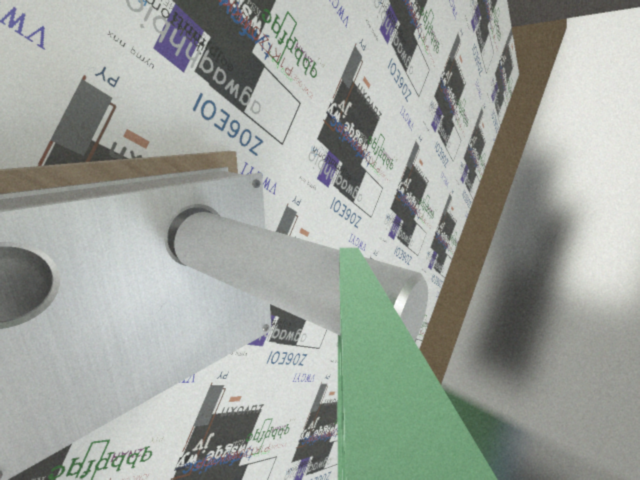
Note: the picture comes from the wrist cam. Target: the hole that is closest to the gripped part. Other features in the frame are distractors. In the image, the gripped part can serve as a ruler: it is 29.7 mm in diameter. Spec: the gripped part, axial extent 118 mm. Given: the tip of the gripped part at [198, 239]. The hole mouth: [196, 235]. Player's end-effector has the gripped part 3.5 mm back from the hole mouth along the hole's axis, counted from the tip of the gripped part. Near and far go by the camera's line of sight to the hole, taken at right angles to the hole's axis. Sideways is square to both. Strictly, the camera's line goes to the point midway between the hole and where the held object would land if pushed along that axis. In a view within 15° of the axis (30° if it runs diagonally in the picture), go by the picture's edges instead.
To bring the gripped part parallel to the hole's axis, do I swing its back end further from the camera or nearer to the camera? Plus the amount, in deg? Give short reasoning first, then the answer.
If it were straight, the gripped part would be seen about 32° from end-on
It's seen about 37° from end-on
Its back end leans 37 - 32 = 5° further from the camera, so its tip points nearer to the camera
Answer: Nearer, 5 deg
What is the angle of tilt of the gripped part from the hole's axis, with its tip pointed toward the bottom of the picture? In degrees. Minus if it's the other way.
3
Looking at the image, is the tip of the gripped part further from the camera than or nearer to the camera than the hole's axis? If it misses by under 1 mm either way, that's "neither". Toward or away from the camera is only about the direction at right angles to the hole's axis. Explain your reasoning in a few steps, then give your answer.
Tip at [198, 239], hole at [196, 235]
Gap along the axis ≈ 3.5 mm
Pushed straight in, it lands at [195, 237]
Its miss has a component of 0.1 px nearer to the camera
Scale that way ≈ 1.69 px/mm
Offset = 0.1 / 1.69 = 0.1 mm
Answer: neither
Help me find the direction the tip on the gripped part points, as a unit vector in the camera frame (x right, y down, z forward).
[-0.80, -0.22, 0.56]
